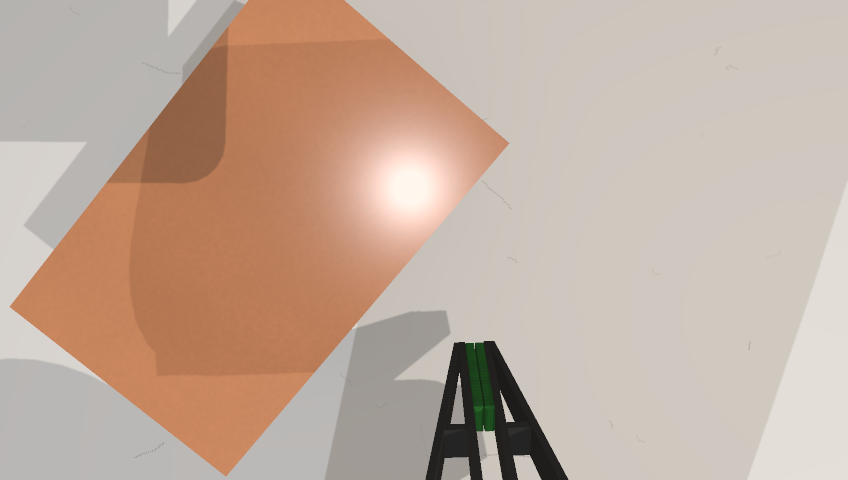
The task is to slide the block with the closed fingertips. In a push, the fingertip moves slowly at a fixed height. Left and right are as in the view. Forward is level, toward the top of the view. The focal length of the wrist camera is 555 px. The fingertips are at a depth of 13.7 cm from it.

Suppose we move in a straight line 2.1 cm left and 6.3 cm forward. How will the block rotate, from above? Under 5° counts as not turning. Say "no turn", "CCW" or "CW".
CCW
